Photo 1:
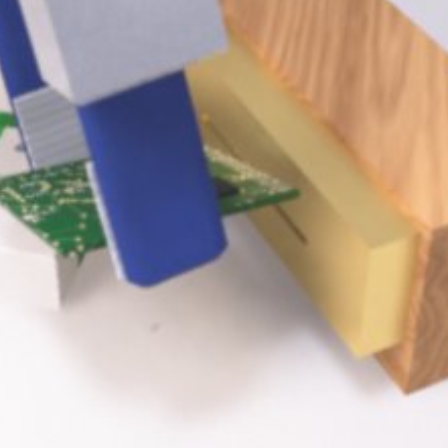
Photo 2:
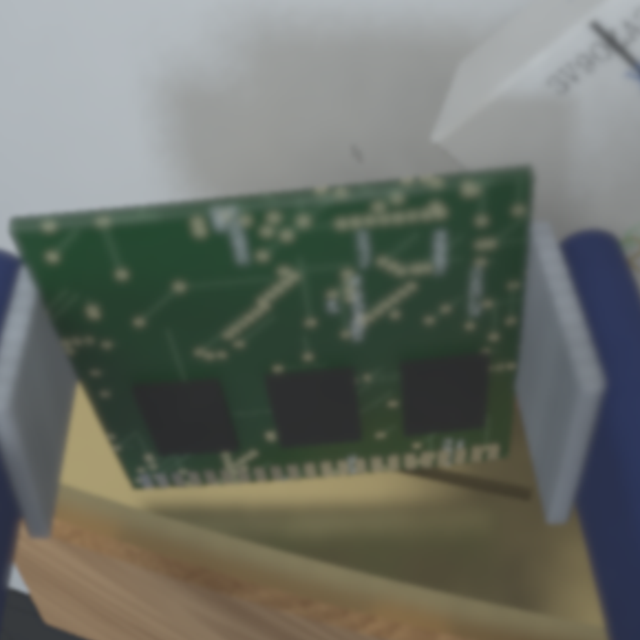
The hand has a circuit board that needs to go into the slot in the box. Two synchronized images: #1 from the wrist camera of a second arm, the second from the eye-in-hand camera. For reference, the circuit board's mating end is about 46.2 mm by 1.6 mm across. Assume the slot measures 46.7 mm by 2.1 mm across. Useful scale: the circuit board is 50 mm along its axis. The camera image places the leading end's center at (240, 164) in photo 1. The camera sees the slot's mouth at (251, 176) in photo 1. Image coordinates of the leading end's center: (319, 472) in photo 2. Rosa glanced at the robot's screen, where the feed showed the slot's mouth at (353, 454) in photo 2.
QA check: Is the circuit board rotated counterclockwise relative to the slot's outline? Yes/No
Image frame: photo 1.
Yes

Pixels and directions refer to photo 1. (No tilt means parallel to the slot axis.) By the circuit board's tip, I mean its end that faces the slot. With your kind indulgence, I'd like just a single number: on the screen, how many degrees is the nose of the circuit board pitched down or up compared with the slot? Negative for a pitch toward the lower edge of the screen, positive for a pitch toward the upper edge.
-4°

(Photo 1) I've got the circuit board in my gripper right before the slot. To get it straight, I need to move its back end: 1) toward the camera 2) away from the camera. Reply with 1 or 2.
2

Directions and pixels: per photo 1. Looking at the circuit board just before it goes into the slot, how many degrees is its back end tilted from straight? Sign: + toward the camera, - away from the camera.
+6°

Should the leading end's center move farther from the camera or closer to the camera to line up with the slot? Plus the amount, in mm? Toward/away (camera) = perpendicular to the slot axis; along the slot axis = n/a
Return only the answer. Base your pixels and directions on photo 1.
farther, 6.1 mm

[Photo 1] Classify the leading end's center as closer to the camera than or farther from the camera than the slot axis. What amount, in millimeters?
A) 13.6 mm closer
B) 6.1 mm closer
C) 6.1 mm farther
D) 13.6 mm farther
B
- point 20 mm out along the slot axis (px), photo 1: (167, 203)
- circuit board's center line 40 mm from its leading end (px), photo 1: (63, 206)
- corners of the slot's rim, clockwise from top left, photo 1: (203, 112), (306, 239), (306, 247), (203, 120)
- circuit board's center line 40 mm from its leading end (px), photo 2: (279, 268)
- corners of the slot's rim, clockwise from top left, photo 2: (189, 406), (533, 488), (530, 501), (183, 417)
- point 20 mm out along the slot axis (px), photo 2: (351, 355)
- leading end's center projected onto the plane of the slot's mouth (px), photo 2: (320, 490)
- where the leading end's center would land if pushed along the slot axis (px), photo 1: (257, 158)
